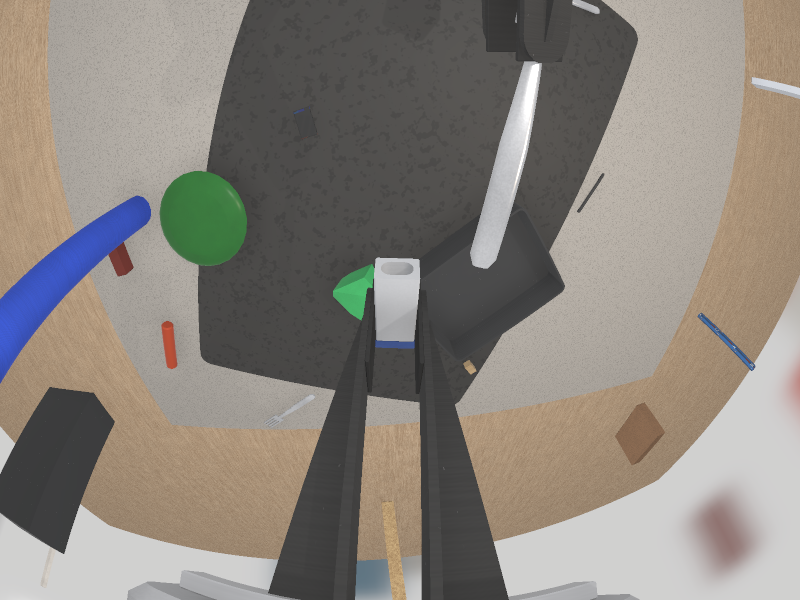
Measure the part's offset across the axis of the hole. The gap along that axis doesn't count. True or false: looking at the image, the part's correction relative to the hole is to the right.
False

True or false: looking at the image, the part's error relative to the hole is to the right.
True

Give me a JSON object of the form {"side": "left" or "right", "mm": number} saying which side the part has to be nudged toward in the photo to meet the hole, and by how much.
{"side": "left", "mm": 30.7}

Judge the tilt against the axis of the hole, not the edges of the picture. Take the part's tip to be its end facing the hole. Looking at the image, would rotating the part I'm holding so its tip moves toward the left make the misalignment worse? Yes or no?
Yes

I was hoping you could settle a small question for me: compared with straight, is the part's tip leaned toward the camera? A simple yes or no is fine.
Yes

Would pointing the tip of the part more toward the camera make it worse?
Yes

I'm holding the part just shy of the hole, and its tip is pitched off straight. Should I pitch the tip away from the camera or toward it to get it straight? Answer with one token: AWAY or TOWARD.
AWAY

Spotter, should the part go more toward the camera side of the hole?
Yes

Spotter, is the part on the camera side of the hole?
No

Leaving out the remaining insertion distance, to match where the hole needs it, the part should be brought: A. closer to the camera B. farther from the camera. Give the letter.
A
